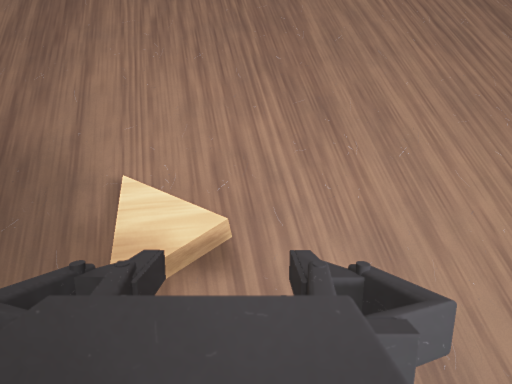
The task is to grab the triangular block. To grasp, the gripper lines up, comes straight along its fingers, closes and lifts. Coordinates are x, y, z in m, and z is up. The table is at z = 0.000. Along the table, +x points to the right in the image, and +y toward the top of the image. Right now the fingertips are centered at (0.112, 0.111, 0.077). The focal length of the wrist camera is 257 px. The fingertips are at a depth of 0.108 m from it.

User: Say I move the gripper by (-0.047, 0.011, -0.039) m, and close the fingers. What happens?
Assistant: It slips out of the fingers as they lift.

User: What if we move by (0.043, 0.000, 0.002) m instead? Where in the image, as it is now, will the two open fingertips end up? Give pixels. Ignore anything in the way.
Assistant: (267, 263) and (391, 264)

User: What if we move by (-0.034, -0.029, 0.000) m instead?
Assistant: (61, 344) and (202, 344)
